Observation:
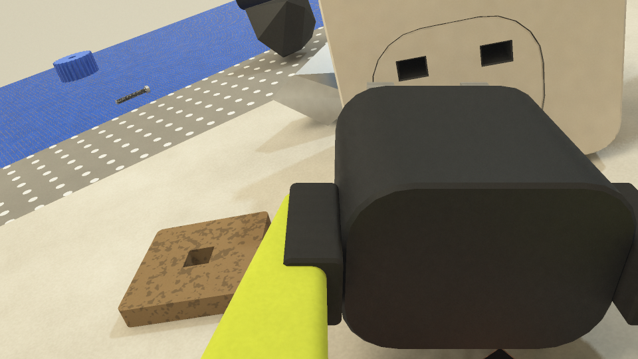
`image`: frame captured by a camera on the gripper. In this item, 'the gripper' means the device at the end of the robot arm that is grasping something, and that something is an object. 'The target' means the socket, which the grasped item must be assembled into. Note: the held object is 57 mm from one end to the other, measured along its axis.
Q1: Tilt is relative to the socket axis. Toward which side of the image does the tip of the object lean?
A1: Left
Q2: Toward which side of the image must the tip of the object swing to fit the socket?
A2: Right
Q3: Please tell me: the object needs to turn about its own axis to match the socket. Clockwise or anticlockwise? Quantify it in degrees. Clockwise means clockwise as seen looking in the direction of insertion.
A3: anticlockwise, 13 degrees
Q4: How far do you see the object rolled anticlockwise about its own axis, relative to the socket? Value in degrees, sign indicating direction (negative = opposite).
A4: -13
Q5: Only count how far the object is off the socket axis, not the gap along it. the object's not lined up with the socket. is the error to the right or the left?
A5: to the left
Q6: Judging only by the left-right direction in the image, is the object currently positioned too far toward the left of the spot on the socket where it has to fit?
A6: Yes
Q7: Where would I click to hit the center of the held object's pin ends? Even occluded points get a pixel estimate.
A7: x=421, y=125
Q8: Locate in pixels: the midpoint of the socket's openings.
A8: x=457, y=94
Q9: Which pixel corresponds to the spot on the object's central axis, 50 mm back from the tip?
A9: x=472, y=250
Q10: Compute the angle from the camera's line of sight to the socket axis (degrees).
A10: 23 degrees
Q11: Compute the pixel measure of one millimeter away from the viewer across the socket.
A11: 3.4
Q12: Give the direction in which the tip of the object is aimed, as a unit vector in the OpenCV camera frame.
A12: [0.00, -0.50, 0.87]
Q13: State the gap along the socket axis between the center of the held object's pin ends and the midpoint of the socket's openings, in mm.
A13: 19.3 mm
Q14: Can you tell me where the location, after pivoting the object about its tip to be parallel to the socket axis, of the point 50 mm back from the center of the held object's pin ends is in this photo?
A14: x=436, y=252
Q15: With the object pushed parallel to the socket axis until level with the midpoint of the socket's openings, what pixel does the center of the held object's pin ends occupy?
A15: x=418, y=96
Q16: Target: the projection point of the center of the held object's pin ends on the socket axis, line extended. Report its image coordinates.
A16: x=465, y=123
